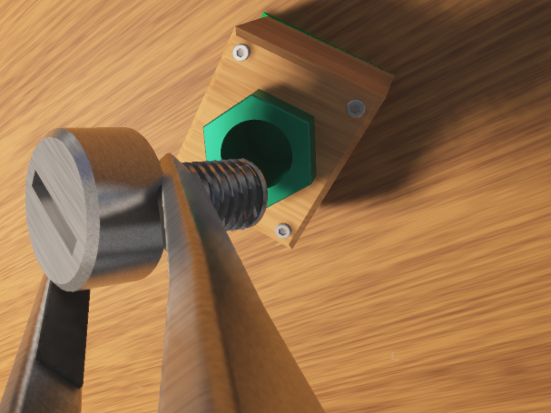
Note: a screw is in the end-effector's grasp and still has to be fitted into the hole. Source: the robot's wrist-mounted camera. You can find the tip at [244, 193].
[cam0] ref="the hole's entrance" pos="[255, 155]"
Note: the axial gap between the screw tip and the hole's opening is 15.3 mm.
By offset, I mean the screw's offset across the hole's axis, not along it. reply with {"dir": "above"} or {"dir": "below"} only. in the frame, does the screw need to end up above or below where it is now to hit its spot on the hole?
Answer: {"dir": "above"}

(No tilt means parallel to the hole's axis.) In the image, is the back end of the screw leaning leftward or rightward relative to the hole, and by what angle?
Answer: Leftward, 34°

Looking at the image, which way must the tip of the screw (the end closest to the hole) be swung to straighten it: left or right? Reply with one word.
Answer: left

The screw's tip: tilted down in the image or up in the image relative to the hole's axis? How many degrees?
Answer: down, 7°
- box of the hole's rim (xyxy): [220, 119, 292, 189]
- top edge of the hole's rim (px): [258, 119]
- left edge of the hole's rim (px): [220, 150]
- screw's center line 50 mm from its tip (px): [85, 208]
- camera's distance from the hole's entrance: 18.4 cm
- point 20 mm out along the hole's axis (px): [236, 175]
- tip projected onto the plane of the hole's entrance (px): [258, 177]
